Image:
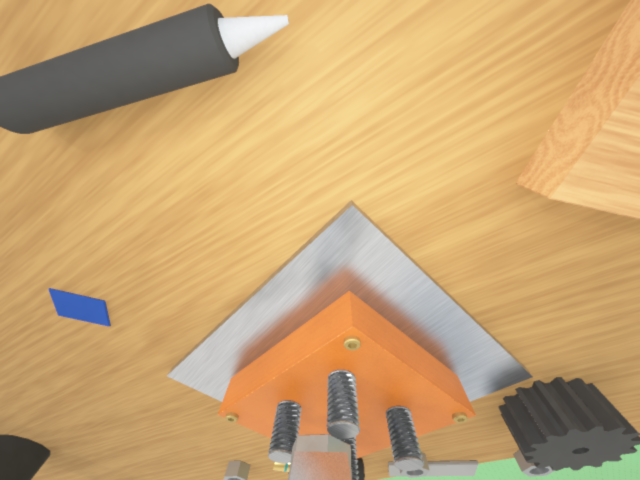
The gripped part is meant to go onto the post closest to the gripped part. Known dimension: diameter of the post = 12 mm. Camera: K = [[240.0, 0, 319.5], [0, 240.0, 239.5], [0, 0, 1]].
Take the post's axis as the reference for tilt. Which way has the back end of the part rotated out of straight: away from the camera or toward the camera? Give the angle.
Away from the camera, 2°

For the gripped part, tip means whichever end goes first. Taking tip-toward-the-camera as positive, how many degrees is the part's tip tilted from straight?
2 degrees

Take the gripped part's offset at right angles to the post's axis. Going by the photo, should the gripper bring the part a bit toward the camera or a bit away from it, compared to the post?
A bit toward the camera, 9 mm.

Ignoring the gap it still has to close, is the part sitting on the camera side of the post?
No

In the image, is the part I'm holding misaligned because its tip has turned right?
Yes

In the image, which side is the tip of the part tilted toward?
Right

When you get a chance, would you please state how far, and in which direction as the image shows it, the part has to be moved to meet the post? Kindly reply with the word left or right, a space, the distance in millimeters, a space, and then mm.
right 8 mm
